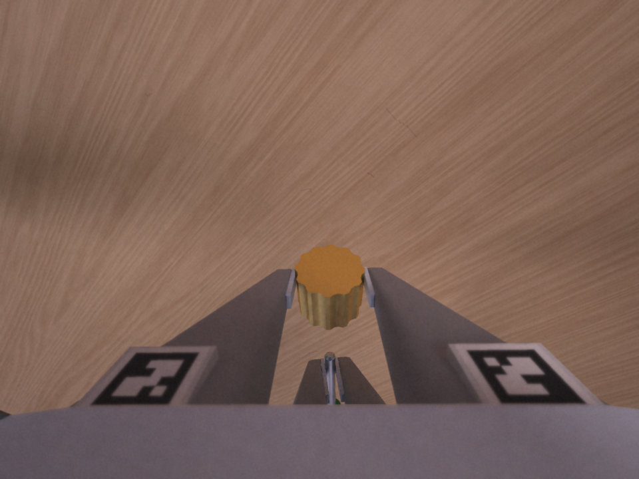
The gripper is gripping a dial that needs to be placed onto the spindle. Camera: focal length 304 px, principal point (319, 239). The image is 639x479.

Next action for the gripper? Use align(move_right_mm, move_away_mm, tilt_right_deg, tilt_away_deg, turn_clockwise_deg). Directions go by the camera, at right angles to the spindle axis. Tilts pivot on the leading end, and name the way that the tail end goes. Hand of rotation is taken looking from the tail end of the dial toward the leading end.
align(-0.5, -1.2, 0, 10, 0)

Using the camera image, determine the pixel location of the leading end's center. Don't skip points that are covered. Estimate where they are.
(329, 302)

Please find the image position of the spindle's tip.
(329, 354)

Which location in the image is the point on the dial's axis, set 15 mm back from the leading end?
(329, 278)

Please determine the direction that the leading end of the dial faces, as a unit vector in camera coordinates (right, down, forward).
[0.03, 0.74, 0.67]

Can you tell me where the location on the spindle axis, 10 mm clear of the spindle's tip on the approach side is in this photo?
(329, 340)

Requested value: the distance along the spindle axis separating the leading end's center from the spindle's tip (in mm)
32.8 mm
